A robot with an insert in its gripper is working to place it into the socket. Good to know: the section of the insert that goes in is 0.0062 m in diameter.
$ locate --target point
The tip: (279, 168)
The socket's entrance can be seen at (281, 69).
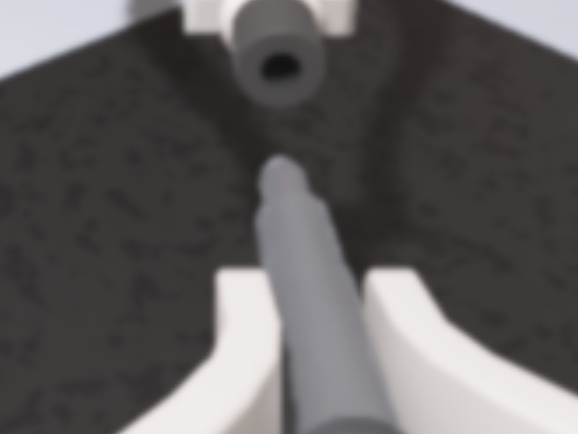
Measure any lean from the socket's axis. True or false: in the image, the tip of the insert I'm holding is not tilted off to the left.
False
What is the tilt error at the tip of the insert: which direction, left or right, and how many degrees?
Left, 3°
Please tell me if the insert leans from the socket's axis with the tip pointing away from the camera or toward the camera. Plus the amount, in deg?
2° away
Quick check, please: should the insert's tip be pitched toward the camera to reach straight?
Yes
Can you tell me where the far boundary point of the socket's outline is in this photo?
(283, 87)
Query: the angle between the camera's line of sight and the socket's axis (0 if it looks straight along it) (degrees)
34
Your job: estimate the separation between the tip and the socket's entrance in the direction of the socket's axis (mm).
23.8
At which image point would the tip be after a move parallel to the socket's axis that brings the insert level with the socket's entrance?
(265, 73)
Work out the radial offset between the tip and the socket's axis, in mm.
2.6
